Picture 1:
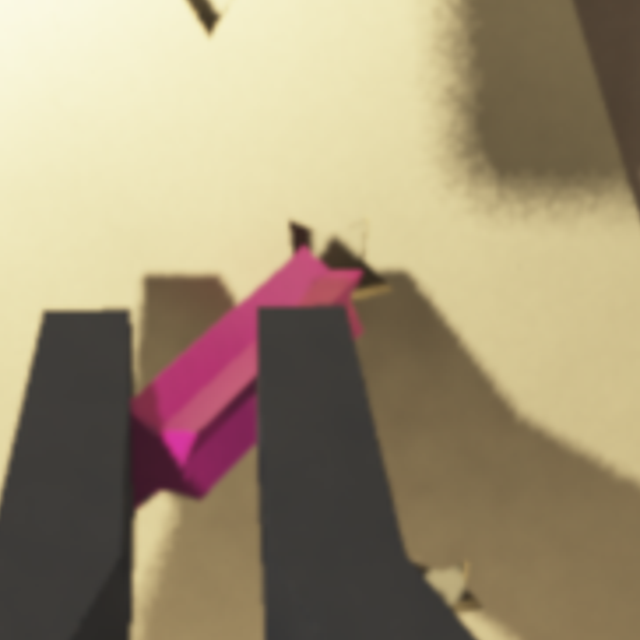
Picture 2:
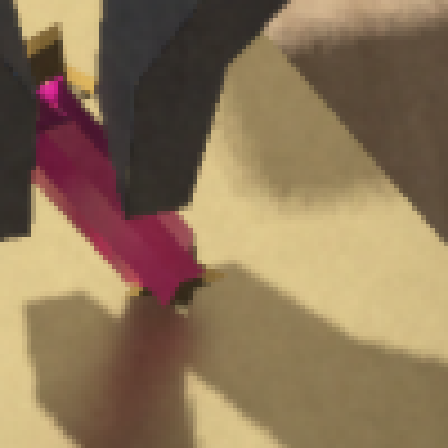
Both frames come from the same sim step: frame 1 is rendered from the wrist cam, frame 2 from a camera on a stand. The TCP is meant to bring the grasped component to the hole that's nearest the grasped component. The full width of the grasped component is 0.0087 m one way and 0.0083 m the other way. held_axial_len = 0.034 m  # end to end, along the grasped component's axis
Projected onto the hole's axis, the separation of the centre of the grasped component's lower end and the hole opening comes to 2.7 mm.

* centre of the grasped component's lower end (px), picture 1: (322, 295)
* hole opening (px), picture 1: (328, 271)
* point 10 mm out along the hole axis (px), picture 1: (333, 302)
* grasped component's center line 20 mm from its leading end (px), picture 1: (228, 385)
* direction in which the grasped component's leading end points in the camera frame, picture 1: [0.42, -0.35, 0.83]
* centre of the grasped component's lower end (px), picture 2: (168, 268)
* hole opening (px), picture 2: (172, 273)
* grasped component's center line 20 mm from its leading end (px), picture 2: (90, 180)
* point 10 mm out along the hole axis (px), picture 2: (169, 210)
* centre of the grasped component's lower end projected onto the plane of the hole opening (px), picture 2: (169, 284)
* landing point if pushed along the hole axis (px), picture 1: (321, 286)
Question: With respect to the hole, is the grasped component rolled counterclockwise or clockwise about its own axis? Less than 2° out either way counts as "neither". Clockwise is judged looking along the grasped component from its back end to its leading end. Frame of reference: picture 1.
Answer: clockwise
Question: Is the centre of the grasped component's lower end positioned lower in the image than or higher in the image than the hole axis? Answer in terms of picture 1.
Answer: lower
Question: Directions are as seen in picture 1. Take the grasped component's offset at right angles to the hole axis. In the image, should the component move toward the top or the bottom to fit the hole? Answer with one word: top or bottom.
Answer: top
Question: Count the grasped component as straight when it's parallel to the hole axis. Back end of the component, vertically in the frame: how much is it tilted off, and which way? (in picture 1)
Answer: 7°, down
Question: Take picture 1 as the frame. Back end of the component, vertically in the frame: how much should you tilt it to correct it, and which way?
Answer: 7°, up
